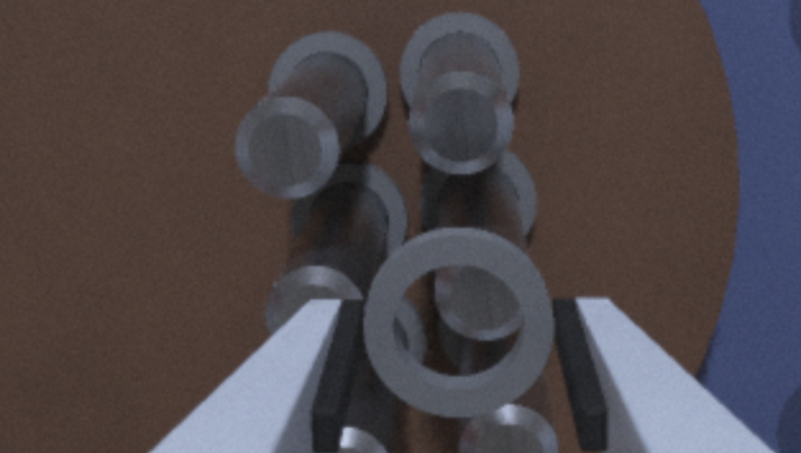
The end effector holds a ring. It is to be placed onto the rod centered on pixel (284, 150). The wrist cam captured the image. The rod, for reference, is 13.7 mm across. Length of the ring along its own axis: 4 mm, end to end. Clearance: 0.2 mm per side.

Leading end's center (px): [458, 316]
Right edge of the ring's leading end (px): [551, 316]
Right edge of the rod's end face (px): [322, 150]
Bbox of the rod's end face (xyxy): [247, 114, 322, 187]
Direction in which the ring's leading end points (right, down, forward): [0.02, -0.20, 0.98]
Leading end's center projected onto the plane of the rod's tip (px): [458, 253]

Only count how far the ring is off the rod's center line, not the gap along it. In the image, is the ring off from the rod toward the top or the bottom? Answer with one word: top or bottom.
bottom

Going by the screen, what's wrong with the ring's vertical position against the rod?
It's low

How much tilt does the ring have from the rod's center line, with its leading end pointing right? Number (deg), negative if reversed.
0.0
